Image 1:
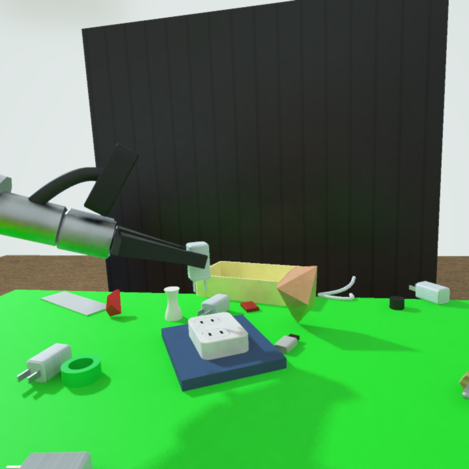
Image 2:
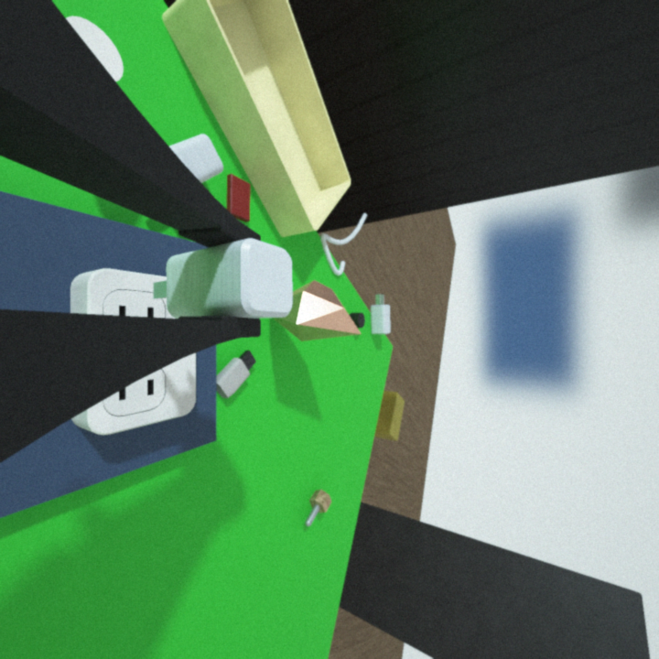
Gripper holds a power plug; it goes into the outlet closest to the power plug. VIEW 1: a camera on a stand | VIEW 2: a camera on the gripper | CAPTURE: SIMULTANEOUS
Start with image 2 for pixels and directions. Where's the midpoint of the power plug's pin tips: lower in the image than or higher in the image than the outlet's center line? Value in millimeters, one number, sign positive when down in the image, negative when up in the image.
-8

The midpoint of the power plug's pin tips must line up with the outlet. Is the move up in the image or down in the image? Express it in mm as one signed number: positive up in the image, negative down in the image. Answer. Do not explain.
-8

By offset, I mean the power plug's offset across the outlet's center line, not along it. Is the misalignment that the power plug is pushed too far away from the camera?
No

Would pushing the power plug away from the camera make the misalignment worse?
No

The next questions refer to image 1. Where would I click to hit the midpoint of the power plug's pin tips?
(200, 291)

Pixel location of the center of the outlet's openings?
(207, 321)

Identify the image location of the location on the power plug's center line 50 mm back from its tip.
(197, 248)

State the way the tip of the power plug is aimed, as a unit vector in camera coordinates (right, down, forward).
[0.05, 0.99, 0.16]

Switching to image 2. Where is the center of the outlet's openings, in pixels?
(137, 314)

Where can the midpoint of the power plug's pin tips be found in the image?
(170, 292)

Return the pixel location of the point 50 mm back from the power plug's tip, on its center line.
(259, 281)

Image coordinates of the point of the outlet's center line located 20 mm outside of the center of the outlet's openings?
(160, 313)

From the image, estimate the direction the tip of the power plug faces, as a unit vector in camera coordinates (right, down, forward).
[-0.85, 0.01, 0.53]

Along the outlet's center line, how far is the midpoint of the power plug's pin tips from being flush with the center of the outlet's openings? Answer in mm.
34 mm

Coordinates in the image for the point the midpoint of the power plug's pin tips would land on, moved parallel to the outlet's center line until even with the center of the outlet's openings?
(127, 297)

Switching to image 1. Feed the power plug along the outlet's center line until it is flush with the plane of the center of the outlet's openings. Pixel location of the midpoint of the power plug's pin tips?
(202, 319)
